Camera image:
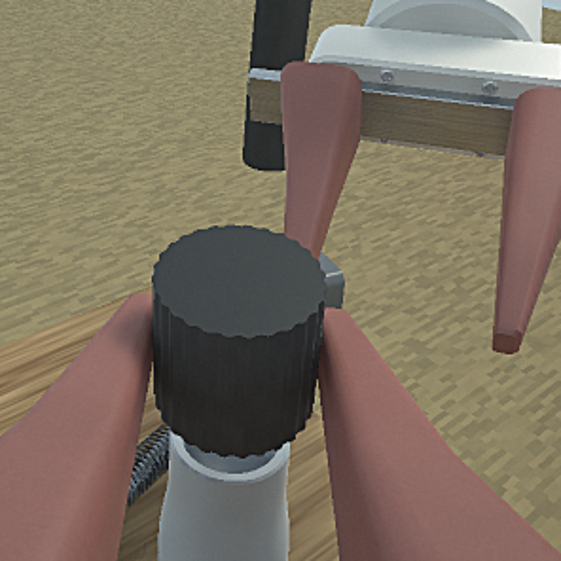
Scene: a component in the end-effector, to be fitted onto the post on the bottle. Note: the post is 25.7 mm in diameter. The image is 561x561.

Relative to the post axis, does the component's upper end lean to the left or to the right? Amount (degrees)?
left, 1°

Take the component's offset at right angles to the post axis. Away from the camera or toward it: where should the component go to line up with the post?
Away from it

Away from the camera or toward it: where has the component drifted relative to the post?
Toward it

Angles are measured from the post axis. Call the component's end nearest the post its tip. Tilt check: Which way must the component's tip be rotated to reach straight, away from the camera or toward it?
The tip must be rotated 6° toward the camera.

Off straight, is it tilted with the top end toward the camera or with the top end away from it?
Top toward
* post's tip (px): [230, 434]
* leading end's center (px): [233, 390]
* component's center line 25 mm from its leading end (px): [238, 288]
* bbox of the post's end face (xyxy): [172, 394, 288, 480]
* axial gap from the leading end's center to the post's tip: 2.0 cm
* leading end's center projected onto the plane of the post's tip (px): [228, 468]
